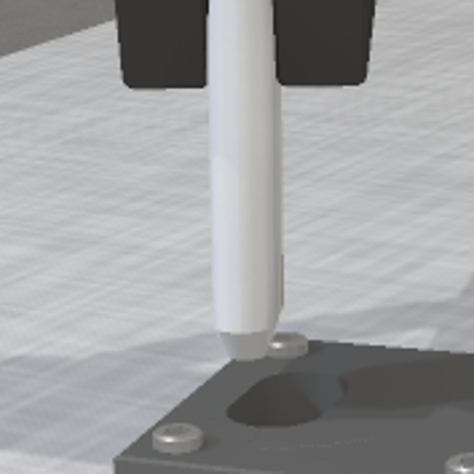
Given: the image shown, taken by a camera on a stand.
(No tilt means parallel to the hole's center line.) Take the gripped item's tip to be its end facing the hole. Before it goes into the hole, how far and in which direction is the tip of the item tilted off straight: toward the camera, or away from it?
3° toward the camera
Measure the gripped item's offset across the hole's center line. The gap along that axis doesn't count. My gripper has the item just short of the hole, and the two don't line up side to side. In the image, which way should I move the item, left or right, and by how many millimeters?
Right, 4.4 mm
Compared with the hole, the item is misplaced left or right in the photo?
Left
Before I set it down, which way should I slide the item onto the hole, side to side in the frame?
Right
